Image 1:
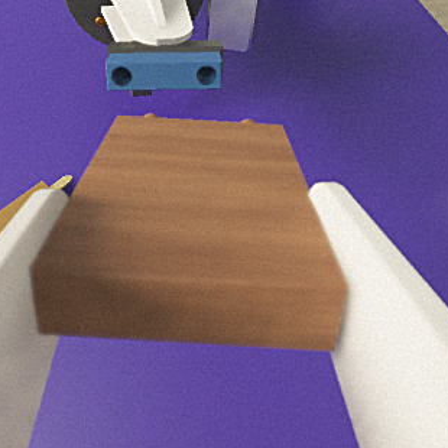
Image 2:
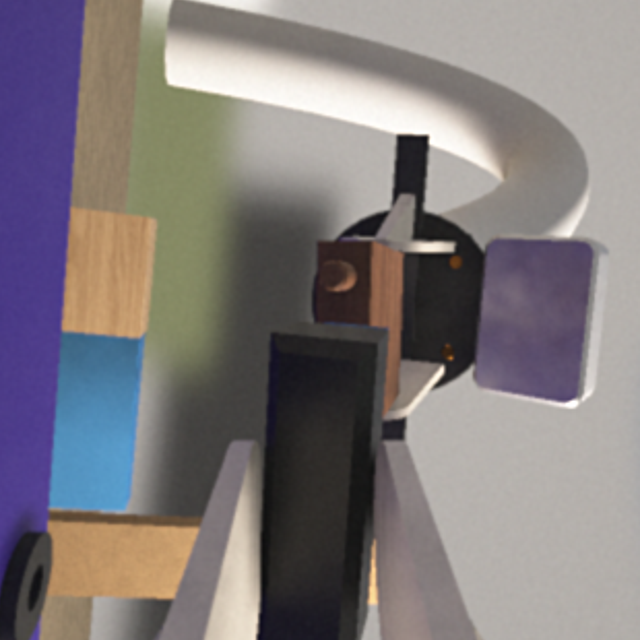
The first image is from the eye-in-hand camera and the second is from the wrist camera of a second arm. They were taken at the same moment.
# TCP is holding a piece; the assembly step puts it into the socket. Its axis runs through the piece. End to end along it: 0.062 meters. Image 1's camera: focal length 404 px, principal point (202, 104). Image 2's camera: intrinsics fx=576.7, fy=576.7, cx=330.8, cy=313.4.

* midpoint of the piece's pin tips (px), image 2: (330, 346)
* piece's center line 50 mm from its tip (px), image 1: (191, 251)
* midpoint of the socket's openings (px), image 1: (164, 76)
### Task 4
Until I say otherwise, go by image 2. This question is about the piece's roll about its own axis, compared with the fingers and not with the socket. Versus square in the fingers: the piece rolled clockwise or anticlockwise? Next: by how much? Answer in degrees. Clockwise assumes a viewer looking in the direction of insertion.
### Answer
clockwise, 3.3 degrees
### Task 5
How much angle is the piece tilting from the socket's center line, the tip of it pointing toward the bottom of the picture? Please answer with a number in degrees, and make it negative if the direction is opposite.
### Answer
-3.5
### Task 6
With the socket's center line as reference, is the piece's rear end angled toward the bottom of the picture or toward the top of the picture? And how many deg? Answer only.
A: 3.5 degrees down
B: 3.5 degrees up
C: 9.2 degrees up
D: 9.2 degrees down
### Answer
A
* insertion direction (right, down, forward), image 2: [-0.22, 0.11, -0.97]
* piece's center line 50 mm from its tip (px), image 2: (375, 326)
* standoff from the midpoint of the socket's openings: 19 mm
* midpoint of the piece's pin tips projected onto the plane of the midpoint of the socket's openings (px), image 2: (302, 367)
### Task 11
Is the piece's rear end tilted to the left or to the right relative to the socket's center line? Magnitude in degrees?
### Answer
right, 1.0 degrees
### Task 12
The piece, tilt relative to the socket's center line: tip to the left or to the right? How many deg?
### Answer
left, 1.0 degrees
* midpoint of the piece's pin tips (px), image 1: (199, 125)
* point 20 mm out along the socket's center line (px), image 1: (160, 99)
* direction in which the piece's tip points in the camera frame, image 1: [0.02, -0.35, 0.94]
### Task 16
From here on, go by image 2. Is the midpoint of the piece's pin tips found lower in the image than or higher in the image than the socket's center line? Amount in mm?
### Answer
higher, 11 mm
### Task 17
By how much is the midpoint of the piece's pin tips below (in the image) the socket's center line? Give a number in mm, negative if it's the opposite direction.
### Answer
-11
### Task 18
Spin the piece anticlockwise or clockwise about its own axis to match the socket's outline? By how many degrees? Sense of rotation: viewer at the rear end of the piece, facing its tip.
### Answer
anticlockwise, 3.2 degrees
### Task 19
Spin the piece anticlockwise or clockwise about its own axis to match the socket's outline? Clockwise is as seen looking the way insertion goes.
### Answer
anticlockwise
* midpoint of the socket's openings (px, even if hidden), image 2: (349, 439)
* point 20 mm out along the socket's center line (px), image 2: (370, 404)
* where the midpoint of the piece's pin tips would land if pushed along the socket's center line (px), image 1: (197, 100)
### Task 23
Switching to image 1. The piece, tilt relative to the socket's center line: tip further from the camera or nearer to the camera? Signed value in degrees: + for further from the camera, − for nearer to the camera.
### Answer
1.1
